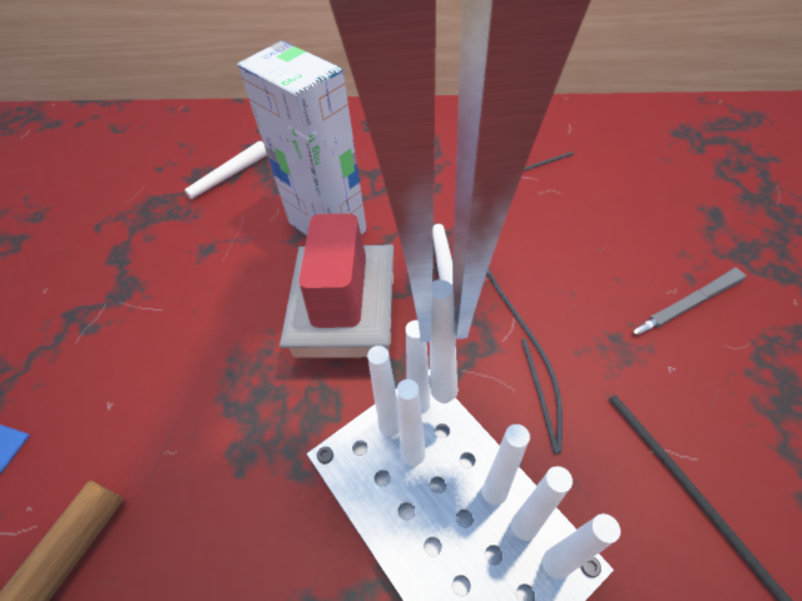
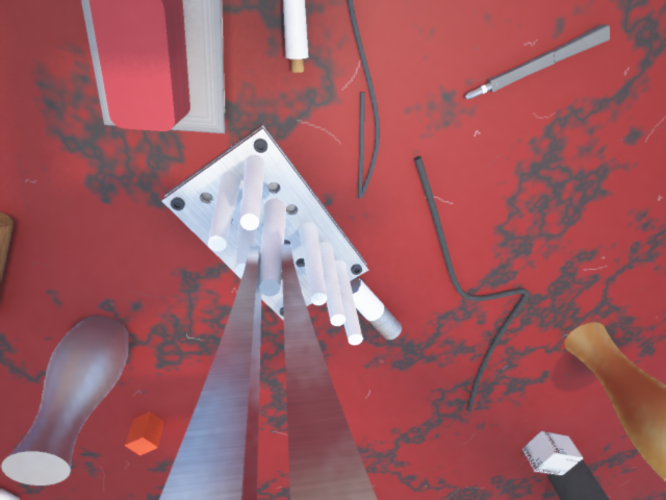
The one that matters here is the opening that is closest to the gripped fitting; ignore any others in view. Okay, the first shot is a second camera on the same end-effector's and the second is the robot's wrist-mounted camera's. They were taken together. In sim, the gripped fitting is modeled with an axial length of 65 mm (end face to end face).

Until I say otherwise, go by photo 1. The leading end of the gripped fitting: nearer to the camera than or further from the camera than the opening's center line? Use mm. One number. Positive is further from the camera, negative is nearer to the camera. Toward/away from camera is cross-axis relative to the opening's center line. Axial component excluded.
3
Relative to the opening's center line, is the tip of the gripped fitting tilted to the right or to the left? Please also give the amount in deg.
right, 2 degrees
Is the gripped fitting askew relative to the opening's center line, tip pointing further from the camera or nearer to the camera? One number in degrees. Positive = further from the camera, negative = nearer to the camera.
-2
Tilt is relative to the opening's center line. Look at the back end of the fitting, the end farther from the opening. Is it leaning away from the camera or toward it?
Away
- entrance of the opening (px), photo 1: (442, 430)
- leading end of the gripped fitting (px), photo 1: (444, 397)
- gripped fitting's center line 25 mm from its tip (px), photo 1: (443, 363)
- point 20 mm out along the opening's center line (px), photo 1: (443, 411)
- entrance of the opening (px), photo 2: (274, 188)
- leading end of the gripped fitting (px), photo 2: (275, 203)
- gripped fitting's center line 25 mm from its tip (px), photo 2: (273, 229)
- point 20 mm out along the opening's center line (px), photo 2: (274, 205)
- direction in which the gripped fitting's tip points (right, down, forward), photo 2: [-0.10, -0.51, 0.86]
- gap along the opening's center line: 25 mm
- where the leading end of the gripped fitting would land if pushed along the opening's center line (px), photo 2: (274, 182)
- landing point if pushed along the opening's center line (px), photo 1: (442, 422)
